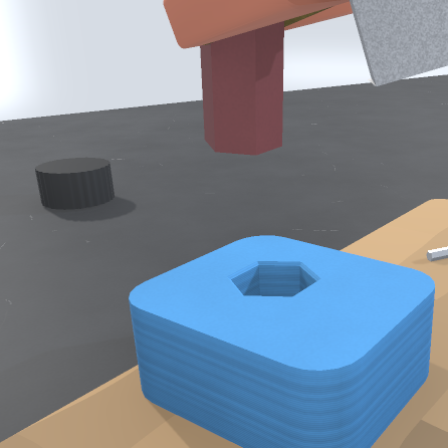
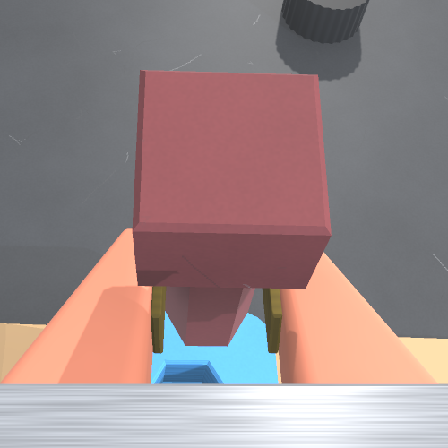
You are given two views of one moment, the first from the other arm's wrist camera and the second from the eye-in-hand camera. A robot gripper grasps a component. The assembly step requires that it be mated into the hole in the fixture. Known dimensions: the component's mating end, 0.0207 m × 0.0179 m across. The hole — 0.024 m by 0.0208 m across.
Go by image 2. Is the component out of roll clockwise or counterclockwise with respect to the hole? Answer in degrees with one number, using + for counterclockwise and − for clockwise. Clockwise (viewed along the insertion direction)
-1
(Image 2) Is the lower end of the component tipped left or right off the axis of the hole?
Right
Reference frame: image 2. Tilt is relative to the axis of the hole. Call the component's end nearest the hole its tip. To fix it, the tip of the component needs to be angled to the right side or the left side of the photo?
It needs to be angled to the left side.
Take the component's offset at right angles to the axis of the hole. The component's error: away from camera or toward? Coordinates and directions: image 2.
Away from the camera.
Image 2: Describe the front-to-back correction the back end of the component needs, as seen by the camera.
Leaning away from the camera
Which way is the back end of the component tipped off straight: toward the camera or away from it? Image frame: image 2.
The back end is tipped toward the camera.
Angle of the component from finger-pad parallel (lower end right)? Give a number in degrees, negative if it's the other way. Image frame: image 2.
-2
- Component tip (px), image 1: (243, 142)
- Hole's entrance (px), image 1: (273, 277)
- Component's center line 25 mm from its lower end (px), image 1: (241, 43)
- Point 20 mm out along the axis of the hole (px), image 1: (271, 208)
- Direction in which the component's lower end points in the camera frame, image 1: [-0.07, 0.89, 0.46]
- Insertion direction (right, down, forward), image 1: [-0.01, 0.93, 0.36]
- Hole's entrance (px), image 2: (187, 397)
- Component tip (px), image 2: (206, 311)
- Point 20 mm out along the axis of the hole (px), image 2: (194, 372)
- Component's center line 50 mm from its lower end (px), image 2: (219, 221)
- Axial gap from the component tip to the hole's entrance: 35.9 mm
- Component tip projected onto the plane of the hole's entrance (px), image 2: (193, 364)
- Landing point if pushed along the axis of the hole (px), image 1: (250, 267)
